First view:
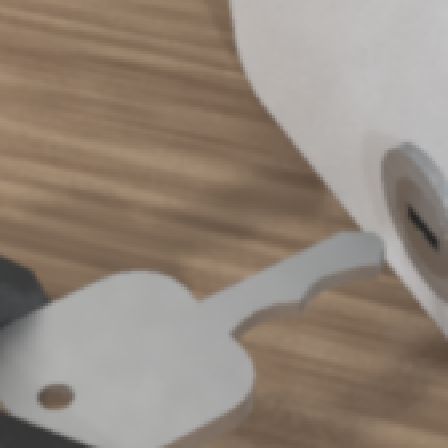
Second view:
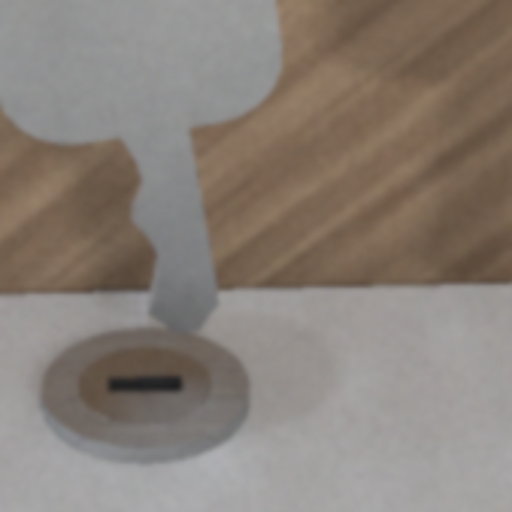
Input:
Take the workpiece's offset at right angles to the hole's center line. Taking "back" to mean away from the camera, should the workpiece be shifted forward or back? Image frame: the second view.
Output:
forward
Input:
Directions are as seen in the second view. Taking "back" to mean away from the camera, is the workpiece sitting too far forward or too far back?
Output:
too far back
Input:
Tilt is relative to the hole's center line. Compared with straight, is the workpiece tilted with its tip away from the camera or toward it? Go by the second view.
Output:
It's tilted with its tip away from the camera.
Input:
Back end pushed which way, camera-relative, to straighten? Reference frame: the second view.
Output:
Away from the camera.
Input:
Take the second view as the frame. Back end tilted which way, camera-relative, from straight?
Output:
Toward the camera.
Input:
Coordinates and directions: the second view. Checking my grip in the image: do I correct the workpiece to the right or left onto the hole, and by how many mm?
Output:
Left, 4.2 mm
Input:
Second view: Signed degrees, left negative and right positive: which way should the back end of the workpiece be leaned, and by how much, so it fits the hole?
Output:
+8°
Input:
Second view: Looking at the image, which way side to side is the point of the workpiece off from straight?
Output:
Right
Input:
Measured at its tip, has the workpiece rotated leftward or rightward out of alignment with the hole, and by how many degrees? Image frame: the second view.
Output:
Rightward, 8°
